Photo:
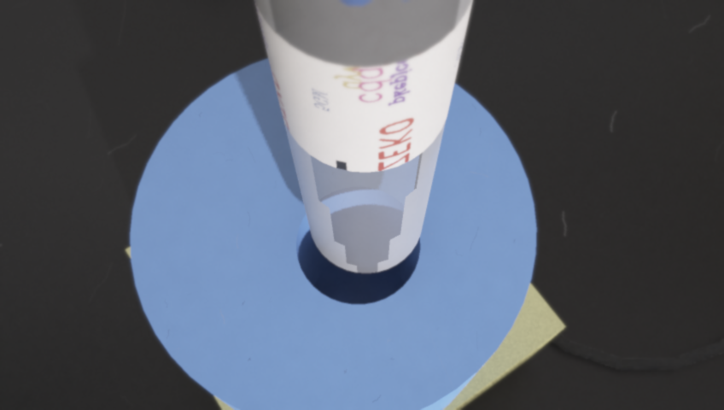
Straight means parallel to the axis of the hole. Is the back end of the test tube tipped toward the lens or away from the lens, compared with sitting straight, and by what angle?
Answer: Toward the lens, 2°

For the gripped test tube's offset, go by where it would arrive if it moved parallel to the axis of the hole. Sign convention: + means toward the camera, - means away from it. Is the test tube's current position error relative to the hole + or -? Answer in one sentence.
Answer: The error is -.

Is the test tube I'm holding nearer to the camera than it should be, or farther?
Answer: It's farther than it should be.

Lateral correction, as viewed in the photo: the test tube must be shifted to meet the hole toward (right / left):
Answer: Left

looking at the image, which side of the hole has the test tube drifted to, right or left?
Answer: right
